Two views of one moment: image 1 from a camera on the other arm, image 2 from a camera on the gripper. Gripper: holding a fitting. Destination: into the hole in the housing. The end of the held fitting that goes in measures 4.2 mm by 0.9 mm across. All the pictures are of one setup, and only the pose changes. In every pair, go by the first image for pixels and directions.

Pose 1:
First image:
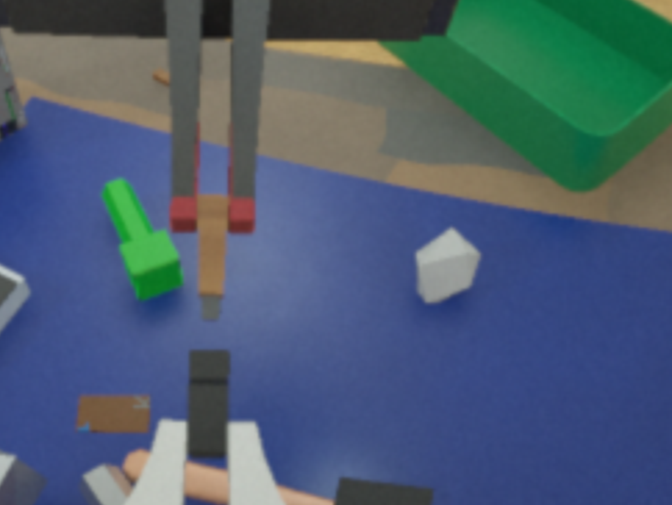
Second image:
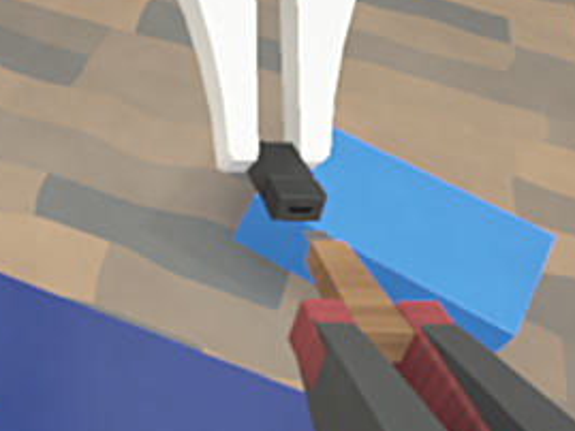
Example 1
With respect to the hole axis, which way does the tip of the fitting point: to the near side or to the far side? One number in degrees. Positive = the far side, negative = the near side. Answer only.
0
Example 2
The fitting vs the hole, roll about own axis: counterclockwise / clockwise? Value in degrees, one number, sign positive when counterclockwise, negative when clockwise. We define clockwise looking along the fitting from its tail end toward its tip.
0
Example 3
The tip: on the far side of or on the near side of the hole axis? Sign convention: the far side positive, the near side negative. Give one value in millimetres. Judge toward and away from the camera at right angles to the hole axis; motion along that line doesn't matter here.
0.0

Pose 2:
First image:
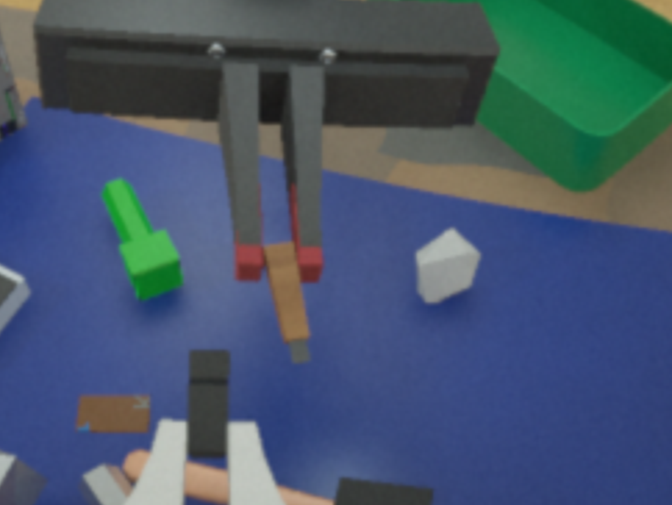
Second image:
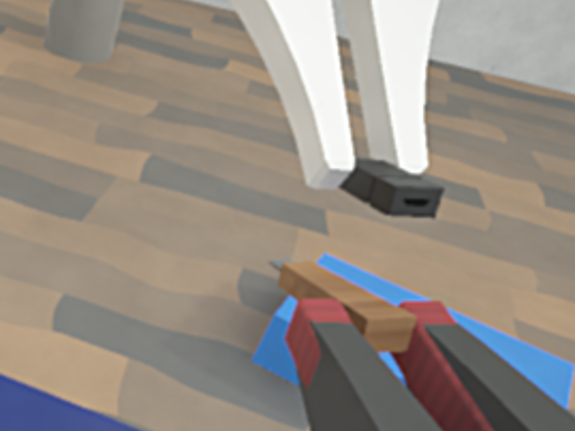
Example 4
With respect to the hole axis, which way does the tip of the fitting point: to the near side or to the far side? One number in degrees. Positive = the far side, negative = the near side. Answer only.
+1
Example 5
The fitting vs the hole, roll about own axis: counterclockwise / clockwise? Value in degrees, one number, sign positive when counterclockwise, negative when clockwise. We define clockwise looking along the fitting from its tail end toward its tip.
+2
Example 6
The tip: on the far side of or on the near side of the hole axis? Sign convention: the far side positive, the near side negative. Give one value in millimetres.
+13.0
